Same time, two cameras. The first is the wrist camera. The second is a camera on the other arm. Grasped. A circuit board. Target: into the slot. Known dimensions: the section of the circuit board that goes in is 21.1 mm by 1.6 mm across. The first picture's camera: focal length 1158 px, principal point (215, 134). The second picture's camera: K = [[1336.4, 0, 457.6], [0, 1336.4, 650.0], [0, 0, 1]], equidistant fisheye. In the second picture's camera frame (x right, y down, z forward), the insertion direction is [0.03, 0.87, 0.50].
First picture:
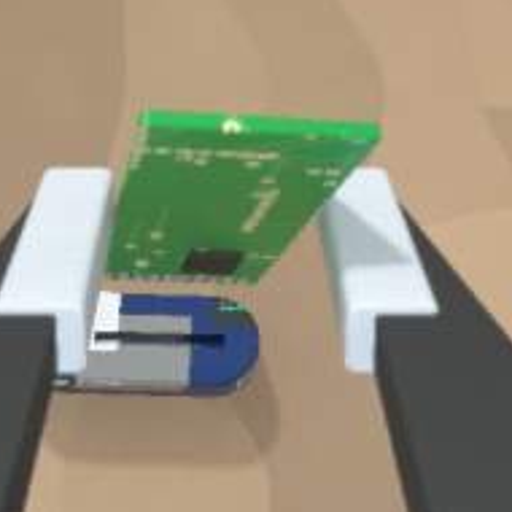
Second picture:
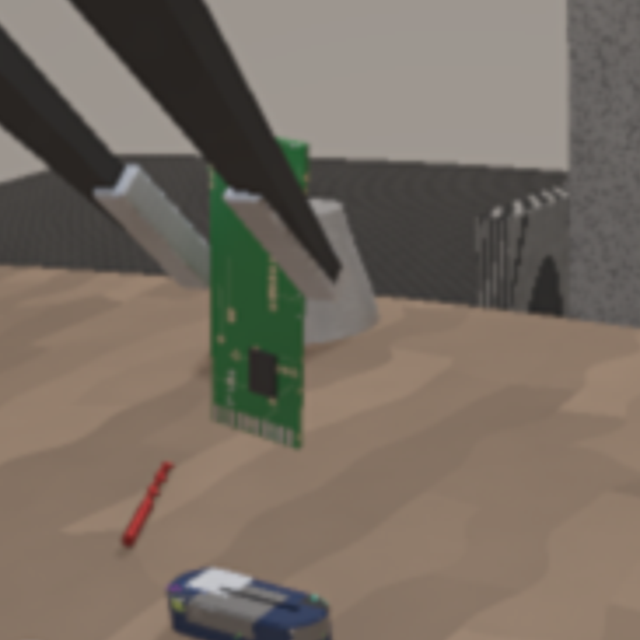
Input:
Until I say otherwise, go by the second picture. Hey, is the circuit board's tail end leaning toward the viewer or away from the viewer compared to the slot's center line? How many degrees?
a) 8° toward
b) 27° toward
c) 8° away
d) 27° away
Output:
a
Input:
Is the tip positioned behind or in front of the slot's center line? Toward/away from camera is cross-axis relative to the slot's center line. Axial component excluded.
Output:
In front
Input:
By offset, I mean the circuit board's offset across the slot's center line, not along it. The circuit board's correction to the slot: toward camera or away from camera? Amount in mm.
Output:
Away from camera, 2.9 mm.
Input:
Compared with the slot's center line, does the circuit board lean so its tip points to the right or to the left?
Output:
Left
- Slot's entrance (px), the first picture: (159, 339)
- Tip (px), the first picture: (177, 276)
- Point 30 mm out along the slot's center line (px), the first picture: (149, 289)
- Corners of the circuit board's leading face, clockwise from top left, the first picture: (99, 267), (254, 273), (254, 285), (99, 279)
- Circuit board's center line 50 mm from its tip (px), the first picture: (241, 162)
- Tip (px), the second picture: (256, 434)
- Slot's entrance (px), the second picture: (258, 598)
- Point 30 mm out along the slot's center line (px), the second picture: (244, 466)
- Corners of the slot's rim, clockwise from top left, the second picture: (216, 590), (222, 586), (302, 607), (296, 612)
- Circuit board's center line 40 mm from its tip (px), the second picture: (256, 243)
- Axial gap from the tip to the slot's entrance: 37.6 mm
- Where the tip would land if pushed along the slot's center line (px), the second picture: (273, 603)
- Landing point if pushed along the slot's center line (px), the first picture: (184, 340)
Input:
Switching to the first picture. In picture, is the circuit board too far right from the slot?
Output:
Yes
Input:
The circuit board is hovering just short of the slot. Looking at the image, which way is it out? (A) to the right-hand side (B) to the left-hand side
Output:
A
